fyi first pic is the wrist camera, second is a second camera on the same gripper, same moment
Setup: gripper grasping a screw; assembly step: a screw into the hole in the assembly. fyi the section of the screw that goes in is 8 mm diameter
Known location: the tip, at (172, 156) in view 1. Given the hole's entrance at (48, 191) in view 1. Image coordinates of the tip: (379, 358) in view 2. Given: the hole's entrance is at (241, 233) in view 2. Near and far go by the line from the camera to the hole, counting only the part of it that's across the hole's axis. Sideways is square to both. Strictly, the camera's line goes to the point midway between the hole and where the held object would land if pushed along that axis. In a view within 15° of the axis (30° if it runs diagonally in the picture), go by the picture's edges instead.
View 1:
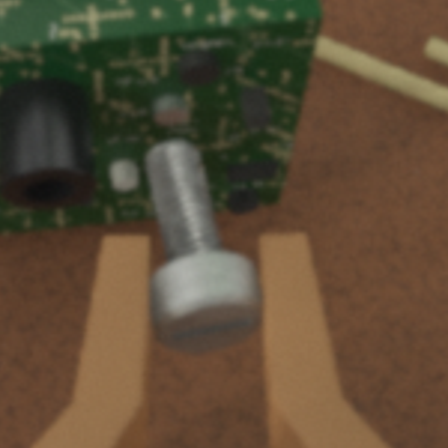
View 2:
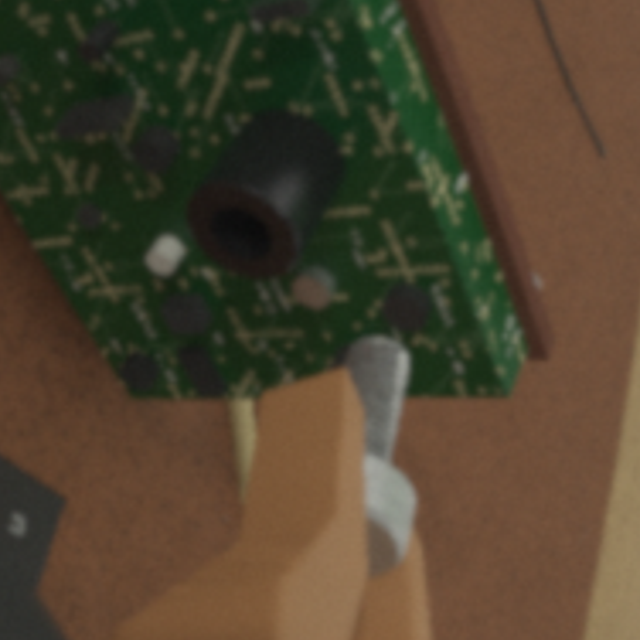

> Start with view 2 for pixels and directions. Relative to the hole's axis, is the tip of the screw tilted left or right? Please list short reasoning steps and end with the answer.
Tip at (379, 358)
10 mm back along its center line: (366, 416)
If it were straight, that would be at (351, 415)
The difference has a component of 13.1 px right
At about 8.27 px/mm, that's 13.1 / 8.27 = 1.6 mm
Its back end leans asin(1.6 / 10) = 9° that way, so its tip points left
Answer: Left
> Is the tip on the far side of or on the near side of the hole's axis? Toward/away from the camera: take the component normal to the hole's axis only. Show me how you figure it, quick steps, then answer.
View 2: tip at (379, 358), hole at (241, 233)
View 1: tip at (172, 156), hole at (48, 191)
Let g be the gap along the axis, d the offset away from view 2's camera, and s the offset to the right in view 2
s ≈ 22.6 mm
In view 2 it looks 3.7 mm out along the axis: 0.74 g + 0.67 d - 0.06 s = 3.7
In view 1 it looks 18.5 mm across the axis (right is positive): 0.75 d + 0.66 s = 18.5
Solving: g = 2.5 mm, d = 4.8 mm
Answer: Far side
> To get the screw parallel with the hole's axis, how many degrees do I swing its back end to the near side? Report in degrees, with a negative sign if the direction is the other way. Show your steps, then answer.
If it were straight, the screw would be seen about 50° from end-on
It's seen about 46° from end-on
Its back end leans 50 - 46 = 4° to the near side, so its tip points to the far side
Answer: -4
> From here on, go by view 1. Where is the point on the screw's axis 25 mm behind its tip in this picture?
(205, 302)
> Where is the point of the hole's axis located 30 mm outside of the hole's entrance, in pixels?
(66, 373)
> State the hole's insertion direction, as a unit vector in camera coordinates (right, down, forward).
[-0.16, -0.81, 0.57]
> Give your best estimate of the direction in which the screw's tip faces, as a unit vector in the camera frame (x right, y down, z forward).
[-0.21, -0.69, 0.70]
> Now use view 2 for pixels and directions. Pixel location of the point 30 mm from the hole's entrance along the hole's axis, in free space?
(131, 406)
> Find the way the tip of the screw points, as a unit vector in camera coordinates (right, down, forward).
[0.18, -0.76, 0.62]
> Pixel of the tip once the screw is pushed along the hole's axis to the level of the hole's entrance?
(386, 343)
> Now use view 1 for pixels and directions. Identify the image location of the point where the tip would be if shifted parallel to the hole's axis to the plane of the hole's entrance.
(169, 140)
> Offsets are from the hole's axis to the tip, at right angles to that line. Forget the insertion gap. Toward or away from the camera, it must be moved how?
Away from the camera
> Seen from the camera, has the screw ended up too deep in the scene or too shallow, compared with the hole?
Too shallow
